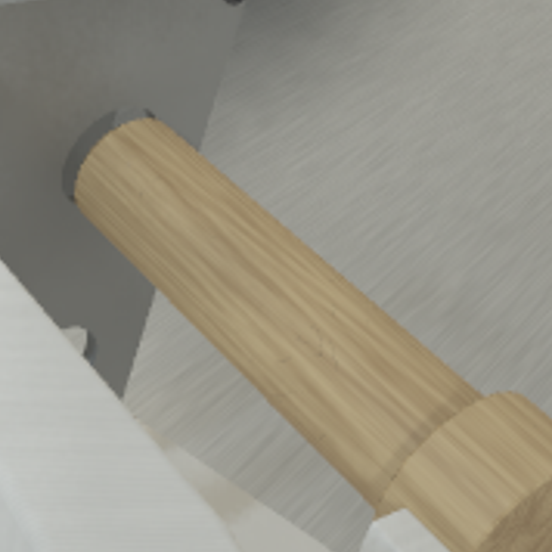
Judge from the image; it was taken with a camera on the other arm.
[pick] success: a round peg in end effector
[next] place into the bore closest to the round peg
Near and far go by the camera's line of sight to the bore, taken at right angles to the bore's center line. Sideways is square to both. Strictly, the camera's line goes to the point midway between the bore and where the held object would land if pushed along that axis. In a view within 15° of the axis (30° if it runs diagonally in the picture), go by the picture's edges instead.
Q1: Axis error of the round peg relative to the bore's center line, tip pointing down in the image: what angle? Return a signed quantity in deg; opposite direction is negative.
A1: 0
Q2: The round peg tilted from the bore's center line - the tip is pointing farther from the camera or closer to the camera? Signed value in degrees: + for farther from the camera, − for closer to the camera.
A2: 0
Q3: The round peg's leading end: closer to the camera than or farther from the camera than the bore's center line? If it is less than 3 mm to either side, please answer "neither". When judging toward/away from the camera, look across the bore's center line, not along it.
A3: neither
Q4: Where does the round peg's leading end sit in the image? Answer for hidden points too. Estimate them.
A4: (119, 164)
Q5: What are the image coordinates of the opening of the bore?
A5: (111, 157)
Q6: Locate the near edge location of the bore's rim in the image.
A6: (84, 131)
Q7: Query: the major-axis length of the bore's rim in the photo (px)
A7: 121 px
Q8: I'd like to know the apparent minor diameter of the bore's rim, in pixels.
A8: 72 px
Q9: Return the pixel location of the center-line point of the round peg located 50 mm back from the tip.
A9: (274, 308)
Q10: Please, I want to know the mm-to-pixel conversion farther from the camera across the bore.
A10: 2.5
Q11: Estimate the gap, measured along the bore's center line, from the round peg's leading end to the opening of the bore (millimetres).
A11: 3.0 mm
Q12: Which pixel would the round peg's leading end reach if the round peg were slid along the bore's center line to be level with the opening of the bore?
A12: (111, 156)
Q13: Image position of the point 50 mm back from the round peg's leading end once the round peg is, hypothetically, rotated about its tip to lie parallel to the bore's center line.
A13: (274, 308)
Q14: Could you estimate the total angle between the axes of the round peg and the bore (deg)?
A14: 0°
